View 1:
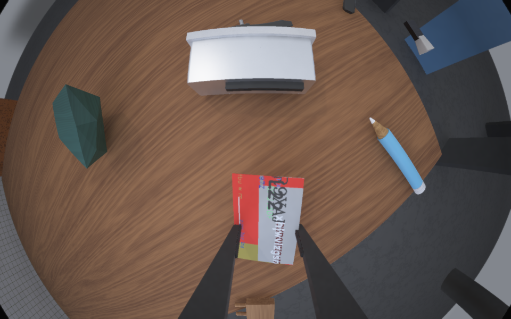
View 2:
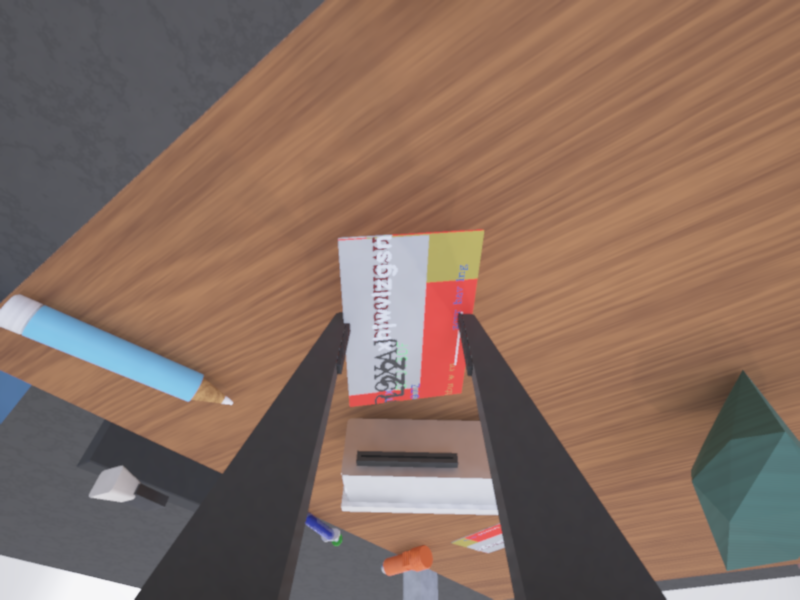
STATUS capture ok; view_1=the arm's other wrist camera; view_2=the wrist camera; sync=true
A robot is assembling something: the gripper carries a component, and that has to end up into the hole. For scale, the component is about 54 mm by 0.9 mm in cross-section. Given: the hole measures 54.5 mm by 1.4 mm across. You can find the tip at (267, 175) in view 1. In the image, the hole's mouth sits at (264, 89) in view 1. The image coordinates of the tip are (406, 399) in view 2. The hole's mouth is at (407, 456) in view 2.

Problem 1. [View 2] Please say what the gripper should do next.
Tilt the component's back end 10° towards the camera, pivoting on its tip. Turn it 11° clockwise, as seen from its back end. Move the component 1 mm right and 3 mm away from the camera. Then slide it straight in.
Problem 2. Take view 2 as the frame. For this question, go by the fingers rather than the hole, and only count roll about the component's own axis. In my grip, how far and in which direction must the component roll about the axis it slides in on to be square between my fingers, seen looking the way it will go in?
11° clockwise
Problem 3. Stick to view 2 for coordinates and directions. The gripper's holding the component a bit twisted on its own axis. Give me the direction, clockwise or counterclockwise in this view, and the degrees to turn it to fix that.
Clockwise, 11°
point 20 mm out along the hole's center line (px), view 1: (265, 114)
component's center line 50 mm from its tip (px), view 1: (265, 232)
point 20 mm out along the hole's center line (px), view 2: (407, 440)
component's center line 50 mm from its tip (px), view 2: (409, 314)
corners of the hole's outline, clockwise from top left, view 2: (362, 454), (451, 456), (451, 459), (362, 457)
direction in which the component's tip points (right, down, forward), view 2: [-0.02, 0.83, 0.56]
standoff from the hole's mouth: 66 mm
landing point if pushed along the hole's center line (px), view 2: (405, 462)
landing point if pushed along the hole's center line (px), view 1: (266, 88)
